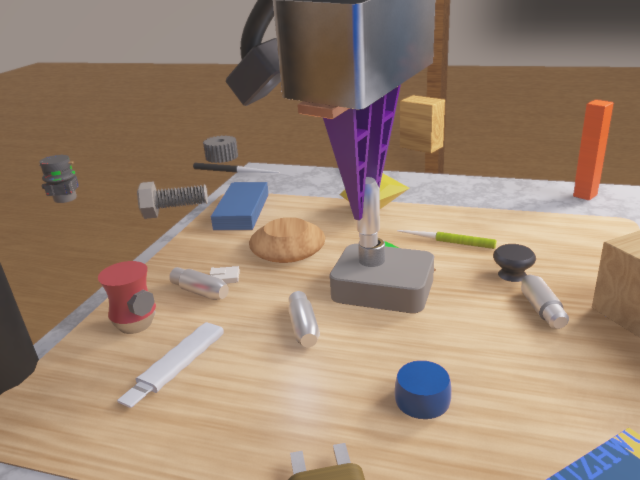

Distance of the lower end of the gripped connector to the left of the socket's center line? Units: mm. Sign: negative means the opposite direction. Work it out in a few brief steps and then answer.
Bottom at (368, 244), socket at (371, 242)
Gap along the axis ≈ 0.7 mm
Pushed straight in, it lands at (368, 245)
Its miss has a component of 2.9 px to the left
Scale that way ≈ 1.37 px/mm
Offset = 2.9 / 1.37 = 2.1 mm
=> +2.1
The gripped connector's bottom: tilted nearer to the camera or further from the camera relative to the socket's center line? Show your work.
Bottom at (368, 244)
50 mm back along its center line: (367, 183)
If it were straight, that would be at (367, 181)
The difference has a component of 2.0 px nearer to the camera
At about 0.55 px/mm, that's 2.0 / 0.55 = 3.6 mm
Its upper end leans asin(3.6 / 50) = 4° that way, so its bottom points further from the camera
=> further
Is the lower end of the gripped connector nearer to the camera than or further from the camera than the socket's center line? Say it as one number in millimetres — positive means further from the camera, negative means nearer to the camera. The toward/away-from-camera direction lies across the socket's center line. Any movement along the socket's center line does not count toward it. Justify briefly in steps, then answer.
Bottom at (368, 244), socket at (371, 242)
Gap along the axis ≈ 0.7 mm
Pushed straight in, it lands at (368, 245)
Its miss has a component of 2.9 px nearer to the camera
Scale that way ≈ 0.64 px/mm
Offset = 2.9 / 0.64 = 4.5 mm
=> -4.5
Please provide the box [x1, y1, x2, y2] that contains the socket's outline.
[362, 238, 380, 247]
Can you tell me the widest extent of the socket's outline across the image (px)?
18 px
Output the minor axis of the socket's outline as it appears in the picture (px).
9 px
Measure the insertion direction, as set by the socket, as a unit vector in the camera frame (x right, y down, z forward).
[0.05, 0.89, 0.46]
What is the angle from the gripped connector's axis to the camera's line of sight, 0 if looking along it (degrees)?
58°
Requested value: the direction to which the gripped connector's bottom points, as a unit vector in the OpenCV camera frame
[0.06, 0.85, 0.52]
